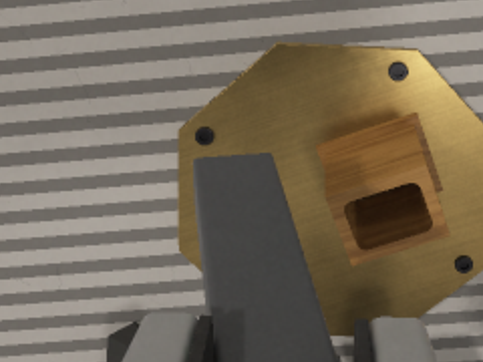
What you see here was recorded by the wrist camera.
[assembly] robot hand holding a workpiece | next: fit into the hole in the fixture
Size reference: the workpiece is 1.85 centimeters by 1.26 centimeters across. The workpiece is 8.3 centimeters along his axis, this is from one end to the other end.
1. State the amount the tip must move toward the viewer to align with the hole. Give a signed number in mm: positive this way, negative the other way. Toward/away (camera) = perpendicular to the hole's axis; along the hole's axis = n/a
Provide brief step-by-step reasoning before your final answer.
Tip at [233, 177], hole at [388, 216]
Gap along the axis ≈ 18.6 mm
Pushed straight in, it lands at [241, 146]
Its miss has a component of 67.6 px toward the viewer
Scale that way ≈ 3.51 px/mm
Offset = 67.6 / 3.51 = 19.3 mm
Answer: -19.3
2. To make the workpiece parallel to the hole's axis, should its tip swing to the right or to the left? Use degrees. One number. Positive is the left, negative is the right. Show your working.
Tip at [233, 177]
50 mm back along its center line: [262, 318]
If it were straight, that would be at [202, 302]
The difference has a component of 59.2 px to the right
At about 5.77 px/mm, that's 59.2 / 5.77 = 10.3 mm
Its back end leans asin(10.3 / 50) = 12° that way, so its tip points to the left
Answer: -12
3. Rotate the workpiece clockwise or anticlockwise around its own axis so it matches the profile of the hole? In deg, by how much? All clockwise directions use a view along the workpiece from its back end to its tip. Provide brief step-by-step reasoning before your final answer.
Across its tip, its midline runs from [196, 180] to [269, 175]
Matched to the hole, that would run from [199, 192] to [267, 163]
So it's rolled about 21° clockwise
Answer: Anticlockwise, 21°
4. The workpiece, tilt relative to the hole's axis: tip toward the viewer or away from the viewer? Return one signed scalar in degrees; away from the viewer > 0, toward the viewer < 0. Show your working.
Tip at [233, 177]
50 mm back along its center line: [262, 318]
If it were straight, that would be at [202, 302]
The difference has a component of 18.6 px away from the viewer
At about 4.95 px/mm, that's 18.6 / 4.95 = 3.8 mm
Its back end leans asin(3.8 / 50) = 4° that way, so its tip points toward the viewer
Answer: -4
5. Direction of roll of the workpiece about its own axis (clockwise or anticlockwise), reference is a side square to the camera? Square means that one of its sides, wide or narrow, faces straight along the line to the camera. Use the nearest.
Clockwise
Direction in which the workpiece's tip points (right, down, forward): [-0.19, -0.38, 0.90]
